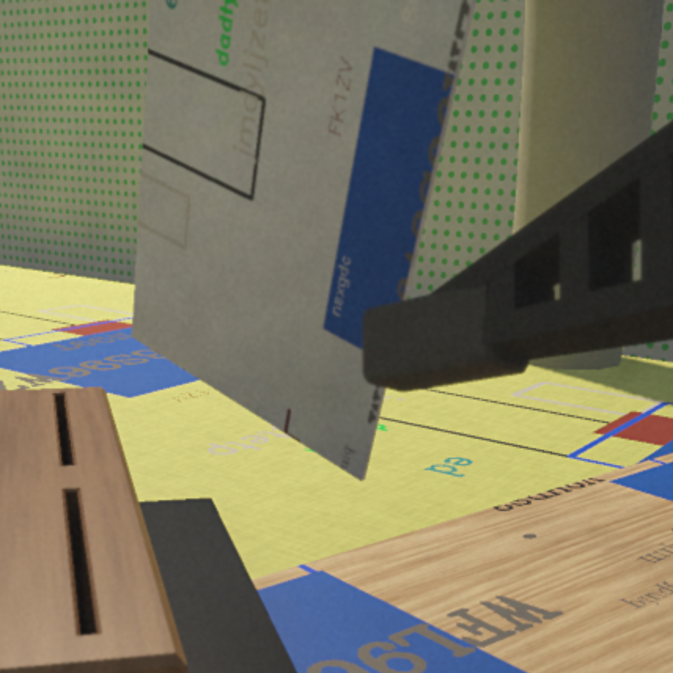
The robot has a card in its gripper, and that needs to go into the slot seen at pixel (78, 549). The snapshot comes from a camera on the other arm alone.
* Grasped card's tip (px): (239, 403)
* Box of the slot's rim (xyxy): [64, 489, 97, 632]
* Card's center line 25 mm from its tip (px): (259, 256)
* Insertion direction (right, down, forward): [-0.02, 0.92, 0.40]
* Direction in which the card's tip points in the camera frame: [-0.15, 0.78, 0.61]
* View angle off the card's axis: 60.7°
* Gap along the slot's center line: 16 mm
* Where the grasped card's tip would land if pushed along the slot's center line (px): (239, 496)
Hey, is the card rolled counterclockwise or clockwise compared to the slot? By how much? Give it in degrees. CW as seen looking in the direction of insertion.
34.3° counterclockwise
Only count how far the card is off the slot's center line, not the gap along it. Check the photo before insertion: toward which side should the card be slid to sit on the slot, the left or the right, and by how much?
The left, 25 mm
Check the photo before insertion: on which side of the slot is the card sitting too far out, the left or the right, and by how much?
The right, 25 mm
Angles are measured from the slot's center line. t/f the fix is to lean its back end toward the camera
false
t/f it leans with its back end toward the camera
true
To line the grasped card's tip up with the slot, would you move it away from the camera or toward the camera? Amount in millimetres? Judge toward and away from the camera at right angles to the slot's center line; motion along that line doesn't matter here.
22 mm toward
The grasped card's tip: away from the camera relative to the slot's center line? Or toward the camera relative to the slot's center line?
Away
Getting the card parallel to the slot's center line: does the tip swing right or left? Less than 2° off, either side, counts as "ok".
Right
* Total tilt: 16.5°
